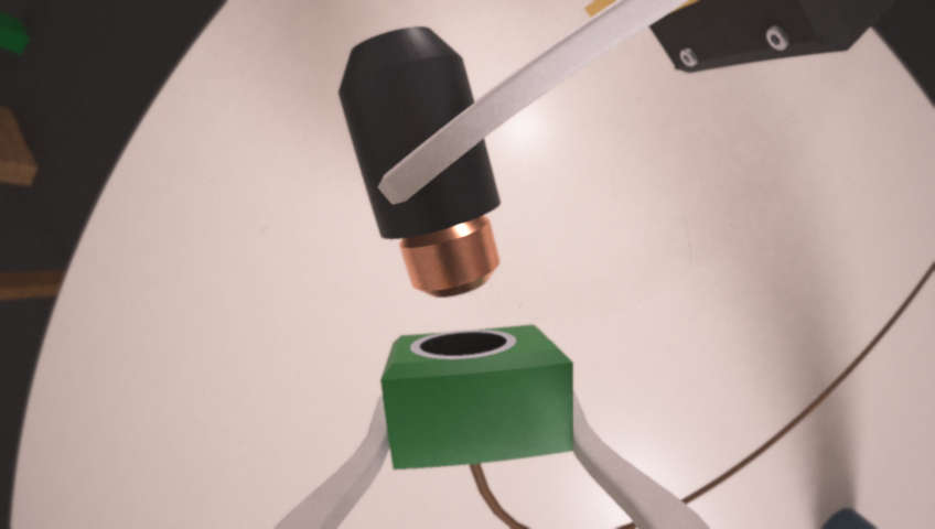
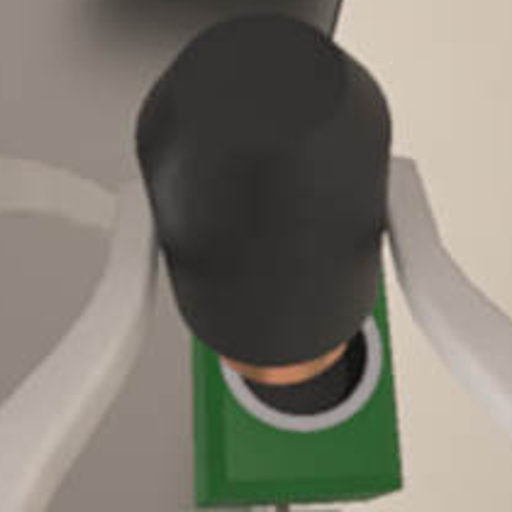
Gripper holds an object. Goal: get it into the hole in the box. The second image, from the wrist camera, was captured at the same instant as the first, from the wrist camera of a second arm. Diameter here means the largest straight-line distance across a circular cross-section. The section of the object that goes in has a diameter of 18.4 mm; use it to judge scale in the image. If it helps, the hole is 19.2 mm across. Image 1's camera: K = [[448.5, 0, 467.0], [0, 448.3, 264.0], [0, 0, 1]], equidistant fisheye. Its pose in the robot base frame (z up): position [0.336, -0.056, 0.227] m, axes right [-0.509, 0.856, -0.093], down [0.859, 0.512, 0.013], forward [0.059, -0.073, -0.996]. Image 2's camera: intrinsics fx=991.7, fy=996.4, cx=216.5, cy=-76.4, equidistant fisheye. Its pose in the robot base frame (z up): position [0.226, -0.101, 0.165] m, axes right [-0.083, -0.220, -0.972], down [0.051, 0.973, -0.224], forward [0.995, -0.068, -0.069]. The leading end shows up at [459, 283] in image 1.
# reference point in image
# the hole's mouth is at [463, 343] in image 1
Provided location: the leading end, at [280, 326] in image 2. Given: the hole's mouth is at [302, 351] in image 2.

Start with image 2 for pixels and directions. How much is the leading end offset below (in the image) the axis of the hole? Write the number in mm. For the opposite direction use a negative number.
-0.1

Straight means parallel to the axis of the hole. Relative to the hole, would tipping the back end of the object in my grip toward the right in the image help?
Yes

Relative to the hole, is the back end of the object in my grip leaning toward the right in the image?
No

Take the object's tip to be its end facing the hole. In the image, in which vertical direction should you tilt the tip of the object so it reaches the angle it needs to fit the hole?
Up

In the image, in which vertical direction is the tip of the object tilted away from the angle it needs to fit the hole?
Down
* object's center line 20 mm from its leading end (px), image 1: [431, 187]
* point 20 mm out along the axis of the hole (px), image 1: [456, 251]
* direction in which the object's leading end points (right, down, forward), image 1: [0.26, 0.92, 0.29]
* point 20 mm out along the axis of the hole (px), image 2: [331, 314]
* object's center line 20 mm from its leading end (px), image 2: [273, 247]
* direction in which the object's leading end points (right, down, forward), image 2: [0.09, 0.75, 0.65]
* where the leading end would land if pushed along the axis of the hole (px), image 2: [264, 350]
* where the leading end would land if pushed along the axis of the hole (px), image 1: [463, 349]

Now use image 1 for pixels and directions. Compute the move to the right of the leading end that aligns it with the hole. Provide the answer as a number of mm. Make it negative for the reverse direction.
0.0

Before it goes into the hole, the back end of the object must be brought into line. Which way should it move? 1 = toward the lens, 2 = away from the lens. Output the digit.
2

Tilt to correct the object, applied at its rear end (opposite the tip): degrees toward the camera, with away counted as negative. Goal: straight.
-11°
